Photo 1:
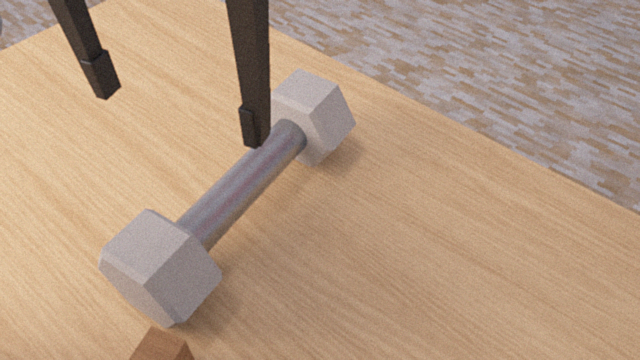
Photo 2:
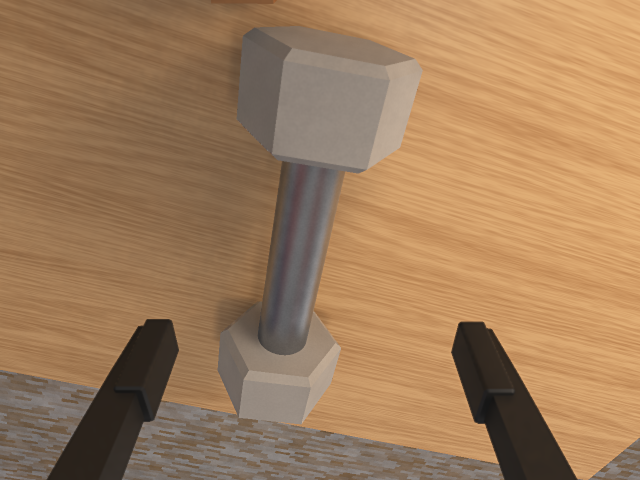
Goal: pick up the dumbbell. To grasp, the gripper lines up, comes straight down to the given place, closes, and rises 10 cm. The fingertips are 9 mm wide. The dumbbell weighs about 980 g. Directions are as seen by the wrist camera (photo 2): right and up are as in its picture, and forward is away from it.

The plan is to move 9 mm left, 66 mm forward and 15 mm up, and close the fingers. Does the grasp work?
No

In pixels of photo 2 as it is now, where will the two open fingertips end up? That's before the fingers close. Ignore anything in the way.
(208, 261) and (382, 262)

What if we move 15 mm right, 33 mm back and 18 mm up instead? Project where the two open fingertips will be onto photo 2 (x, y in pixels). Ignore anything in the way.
(198, 274) and (595, 277)

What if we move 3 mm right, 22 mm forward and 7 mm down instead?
(209, 343) and (440, 345)

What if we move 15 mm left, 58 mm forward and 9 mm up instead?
(186, 279) and (368, 281)

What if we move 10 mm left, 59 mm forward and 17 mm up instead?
(199, 258) and (380, 260)

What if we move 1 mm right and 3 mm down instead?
(182, 345) and (460, 347)
